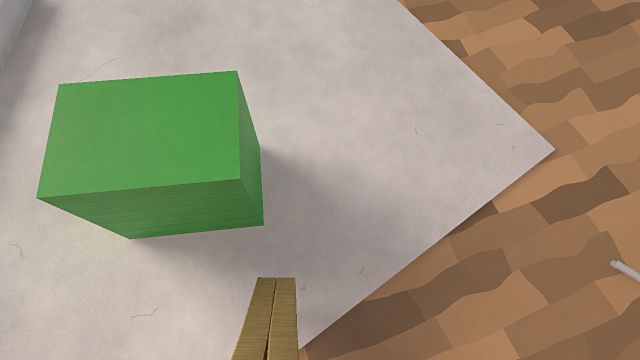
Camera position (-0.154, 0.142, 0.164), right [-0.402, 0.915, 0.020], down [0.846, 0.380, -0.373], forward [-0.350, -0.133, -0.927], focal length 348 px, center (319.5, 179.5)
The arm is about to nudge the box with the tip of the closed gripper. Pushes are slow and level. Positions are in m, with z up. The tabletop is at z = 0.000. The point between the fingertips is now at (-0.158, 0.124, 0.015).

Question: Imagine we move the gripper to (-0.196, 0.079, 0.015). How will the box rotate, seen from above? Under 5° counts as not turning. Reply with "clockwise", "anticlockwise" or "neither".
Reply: anticlockwise

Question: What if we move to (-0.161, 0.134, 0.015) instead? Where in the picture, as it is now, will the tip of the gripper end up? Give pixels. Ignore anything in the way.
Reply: (302, 293)

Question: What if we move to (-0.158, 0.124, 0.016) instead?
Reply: (276, 289)

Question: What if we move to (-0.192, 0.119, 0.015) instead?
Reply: (300, 211)
